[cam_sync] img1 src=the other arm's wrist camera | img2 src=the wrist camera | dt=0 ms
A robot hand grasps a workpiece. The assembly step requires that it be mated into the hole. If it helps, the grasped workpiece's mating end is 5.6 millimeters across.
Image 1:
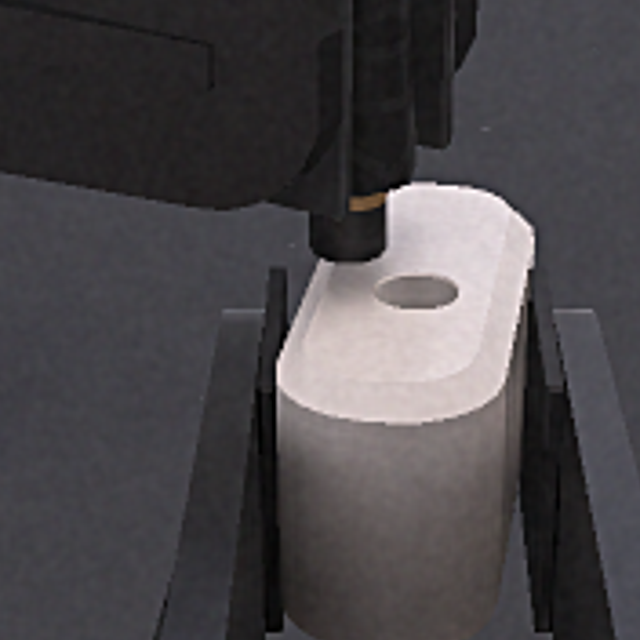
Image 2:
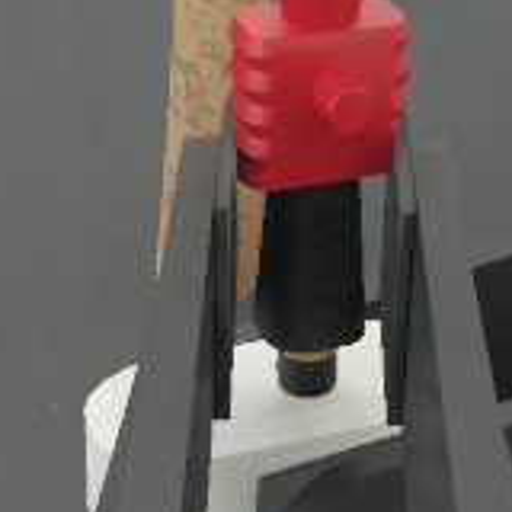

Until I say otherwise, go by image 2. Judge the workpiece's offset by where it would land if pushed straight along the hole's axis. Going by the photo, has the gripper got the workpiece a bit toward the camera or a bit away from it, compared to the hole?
A bit toward the camera, 6 mm.
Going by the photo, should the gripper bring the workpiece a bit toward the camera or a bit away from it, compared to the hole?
A bit away from the camera, 6 mm.
